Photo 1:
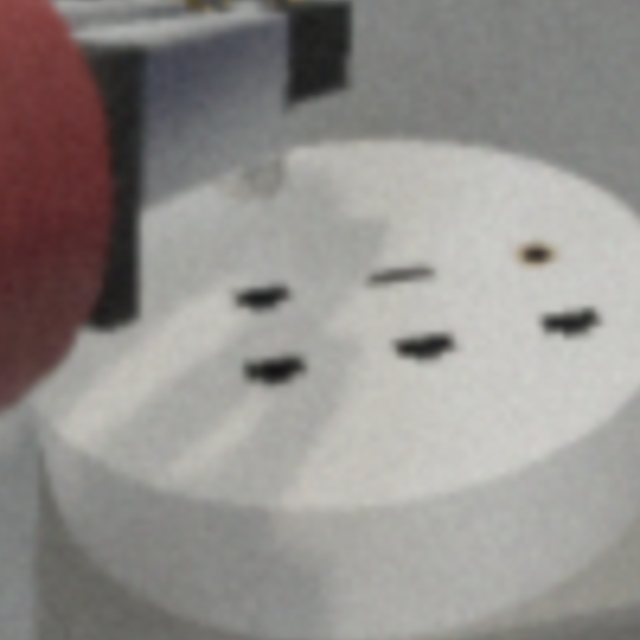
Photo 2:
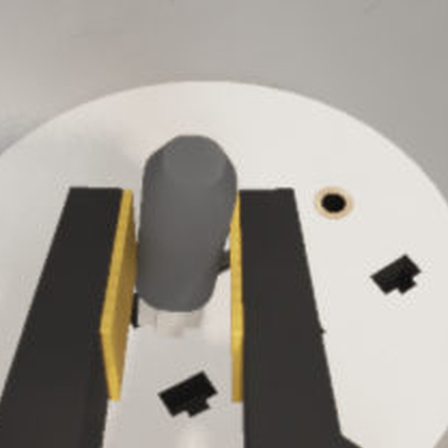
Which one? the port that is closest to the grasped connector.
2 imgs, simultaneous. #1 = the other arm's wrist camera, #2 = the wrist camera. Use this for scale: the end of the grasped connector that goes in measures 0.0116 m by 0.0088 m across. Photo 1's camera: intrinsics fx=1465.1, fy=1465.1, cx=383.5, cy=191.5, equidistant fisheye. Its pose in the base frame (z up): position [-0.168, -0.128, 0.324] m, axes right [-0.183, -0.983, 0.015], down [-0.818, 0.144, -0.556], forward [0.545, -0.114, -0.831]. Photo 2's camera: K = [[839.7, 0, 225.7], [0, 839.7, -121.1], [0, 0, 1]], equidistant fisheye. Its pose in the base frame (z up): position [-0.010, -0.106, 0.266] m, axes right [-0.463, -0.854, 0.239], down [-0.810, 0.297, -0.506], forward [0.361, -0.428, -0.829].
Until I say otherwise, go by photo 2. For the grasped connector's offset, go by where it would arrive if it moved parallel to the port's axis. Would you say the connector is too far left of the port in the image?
Yes
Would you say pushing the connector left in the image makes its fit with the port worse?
Yes
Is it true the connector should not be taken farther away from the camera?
Yes
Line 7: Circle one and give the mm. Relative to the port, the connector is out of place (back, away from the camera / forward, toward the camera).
Back, away from the camera, 3.0 mm
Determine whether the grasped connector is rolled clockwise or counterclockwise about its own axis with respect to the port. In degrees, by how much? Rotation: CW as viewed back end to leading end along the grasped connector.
31° clockwise
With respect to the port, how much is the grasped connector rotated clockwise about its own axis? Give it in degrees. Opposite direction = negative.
31
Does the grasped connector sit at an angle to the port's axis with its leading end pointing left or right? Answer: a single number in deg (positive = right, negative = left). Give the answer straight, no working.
-7
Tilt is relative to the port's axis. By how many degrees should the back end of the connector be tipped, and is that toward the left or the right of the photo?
7°, toward the left.
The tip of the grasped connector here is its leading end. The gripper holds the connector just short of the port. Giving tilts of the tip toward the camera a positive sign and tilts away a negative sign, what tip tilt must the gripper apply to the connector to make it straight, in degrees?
+2°
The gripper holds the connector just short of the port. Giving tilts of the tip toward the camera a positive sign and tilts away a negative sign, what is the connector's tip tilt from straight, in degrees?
-2°
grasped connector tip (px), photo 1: [248, 186]
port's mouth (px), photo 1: [275, 368]
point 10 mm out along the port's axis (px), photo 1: [269, 325]
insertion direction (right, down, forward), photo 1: [0.07, 0.87, 0.48]
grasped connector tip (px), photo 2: [169, 311]
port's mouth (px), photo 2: [187, 393]
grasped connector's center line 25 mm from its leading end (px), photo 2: [179, 250]
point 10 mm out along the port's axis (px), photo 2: [185, 378]
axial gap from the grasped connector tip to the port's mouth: 38.0 mm
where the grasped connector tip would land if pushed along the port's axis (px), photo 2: [179, 382]
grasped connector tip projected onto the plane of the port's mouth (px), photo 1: [271, 358]
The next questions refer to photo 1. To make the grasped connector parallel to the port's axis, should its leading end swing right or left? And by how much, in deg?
Unclear from this view: probably between 14° left and 15° right. A closer look or another angle would help.
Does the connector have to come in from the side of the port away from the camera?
Yes
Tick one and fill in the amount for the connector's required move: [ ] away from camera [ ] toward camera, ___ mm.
Toward camera, 3.4 mm
